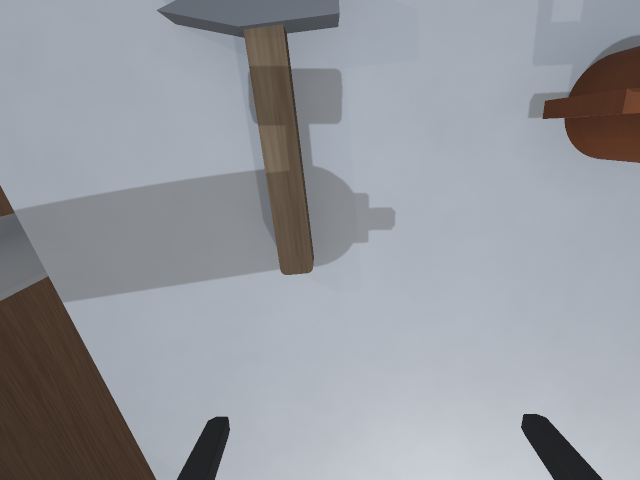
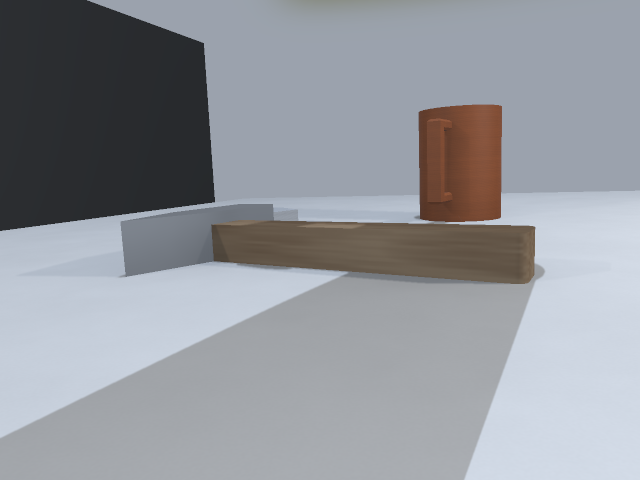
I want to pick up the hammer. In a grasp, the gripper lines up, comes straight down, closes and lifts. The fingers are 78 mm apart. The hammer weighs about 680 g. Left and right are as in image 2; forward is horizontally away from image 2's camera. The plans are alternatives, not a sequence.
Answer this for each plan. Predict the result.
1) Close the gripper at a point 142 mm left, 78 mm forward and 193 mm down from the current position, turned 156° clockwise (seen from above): A finger hits the hammer on the way in.
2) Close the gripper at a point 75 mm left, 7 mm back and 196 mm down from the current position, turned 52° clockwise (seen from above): It swings in the fingers, since they grip too far from its center of mass.
